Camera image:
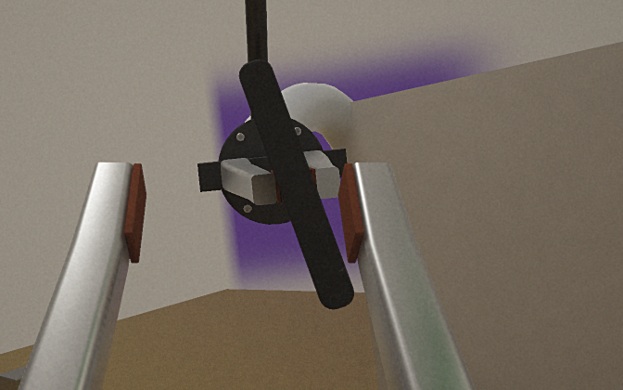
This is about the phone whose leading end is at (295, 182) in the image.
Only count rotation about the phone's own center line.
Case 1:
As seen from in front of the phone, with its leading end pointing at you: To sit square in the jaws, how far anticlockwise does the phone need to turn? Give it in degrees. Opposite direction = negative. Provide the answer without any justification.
-14
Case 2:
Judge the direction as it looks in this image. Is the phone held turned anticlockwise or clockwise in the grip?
Anticlockwise
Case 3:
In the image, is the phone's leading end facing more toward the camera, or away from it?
Toward
